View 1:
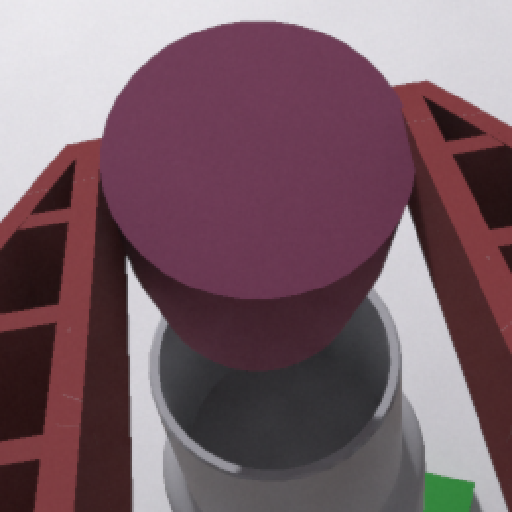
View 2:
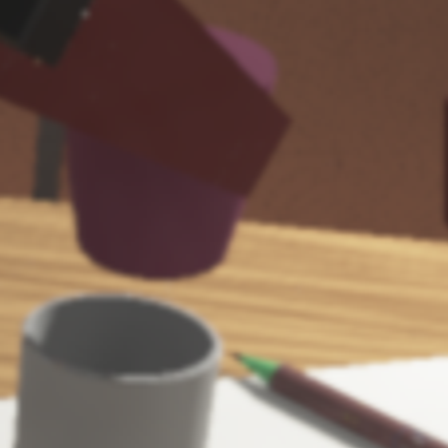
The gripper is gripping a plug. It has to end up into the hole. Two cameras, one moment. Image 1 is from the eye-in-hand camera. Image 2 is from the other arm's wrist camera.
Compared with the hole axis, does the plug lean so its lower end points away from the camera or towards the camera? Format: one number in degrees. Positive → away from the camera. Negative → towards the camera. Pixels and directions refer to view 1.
5
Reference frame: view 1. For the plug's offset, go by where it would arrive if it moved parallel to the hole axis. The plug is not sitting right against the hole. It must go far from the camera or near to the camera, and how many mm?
Near to the camera, by 4.6 mm.
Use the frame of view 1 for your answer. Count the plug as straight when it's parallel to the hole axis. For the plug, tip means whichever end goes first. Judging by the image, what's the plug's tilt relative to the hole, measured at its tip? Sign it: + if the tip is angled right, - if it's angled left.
-4°
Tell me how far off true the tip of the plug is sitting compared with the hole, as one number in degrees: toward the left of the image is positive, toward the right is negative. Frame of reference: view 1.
4°
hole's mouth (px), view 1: [273, 358]
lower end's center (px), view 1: [257, 275]
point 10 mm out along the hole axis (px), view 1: [267, 328]
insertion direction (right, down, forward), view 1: [0.13, 0.47, 0.87]
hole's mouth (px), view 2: [121, 333]
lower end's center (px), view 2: [151, 242]
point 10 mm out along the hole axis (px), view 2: [127, 282]
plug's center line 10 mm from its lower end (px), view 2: [156, 191]
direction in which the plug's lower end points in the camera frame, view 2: [0.00, 0.84, 0.54]
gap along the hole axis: 16.7 mm
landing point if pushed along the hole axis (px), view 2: [141, 328]
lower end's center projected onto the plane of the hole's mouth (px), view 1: [267, 329]
